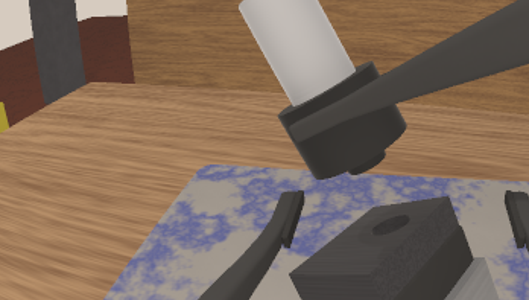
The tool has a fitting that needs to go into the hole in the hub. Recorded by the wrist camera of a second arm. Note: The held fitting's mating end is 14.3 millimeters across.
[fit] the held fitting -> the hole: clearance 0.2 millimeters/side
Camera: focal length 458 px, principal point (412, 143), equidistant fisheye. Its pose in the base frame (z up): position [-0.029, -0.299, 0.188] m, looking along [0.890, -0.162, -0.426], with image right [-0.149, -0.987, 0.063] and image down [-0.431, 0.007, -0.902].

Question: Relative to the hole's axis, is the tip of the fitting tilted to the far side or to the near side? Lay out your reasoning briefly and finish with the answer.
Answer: If it were straight, the fitting would be seen about 79° from end-on
It's seen about 75° from end-on
Its rear end leans 79 - 75 = 4° to the near side, so its tip points to the far side
So: far side
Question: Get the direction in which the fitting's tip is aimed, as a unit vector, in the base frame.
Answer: [-0.19, -0.49, -0.85]
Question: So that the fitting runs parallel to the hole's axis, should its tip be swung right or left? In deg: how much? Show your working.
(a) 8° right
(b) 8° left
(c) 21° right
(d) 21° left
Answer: Tip at (368, 164)
50 mm back along its center line: (293, 32)
If it were straight, that would be at (313, 23)
The difference has a component of 21.4 px left
At about 3.09 px/mm, that's 21.4 / 3.09 = 6.9 mm
Its rear end leans asin(6.9 / 50) = 8° that way, so its tip points right
So: b
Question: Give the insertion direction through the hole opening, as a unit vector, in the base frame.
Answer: [-0.29, -0.37, -0.88]
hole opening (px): (390, 225)
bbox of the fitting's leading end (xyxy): [350, 153, 385, 175]
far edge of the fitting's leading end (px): (365, 159)
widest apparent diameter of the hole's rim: 42 px
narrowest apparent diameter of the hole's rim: 14 px
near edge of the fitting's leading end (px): (370, 169)
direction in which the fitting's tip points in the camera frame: [0.46, 0.84, 0.27]
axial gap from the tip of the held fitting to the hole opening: 22.4 mm
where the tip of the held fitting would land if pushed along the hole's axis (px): (392, 222)
